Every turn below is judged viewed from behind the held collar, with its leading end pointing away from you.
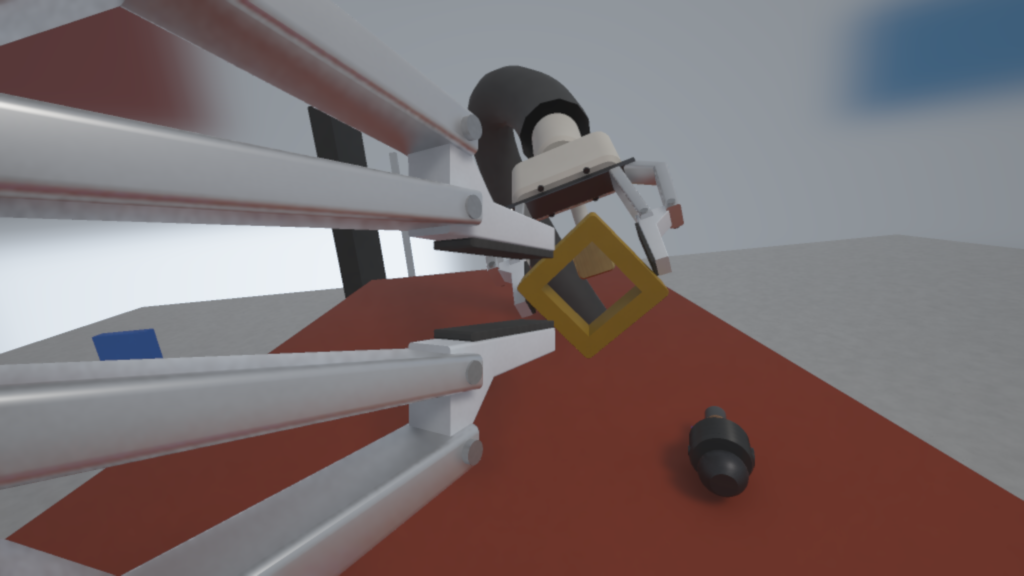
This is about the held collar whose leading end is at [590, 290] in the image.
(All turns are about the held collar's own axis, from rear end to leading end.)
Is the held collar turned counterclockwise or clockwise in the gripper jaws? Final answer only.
Clockwise
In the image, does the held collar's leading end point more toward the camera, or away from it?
Toward
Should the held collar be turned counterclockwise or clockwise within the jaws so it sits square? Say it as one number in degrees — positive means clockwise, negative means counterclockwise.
-25
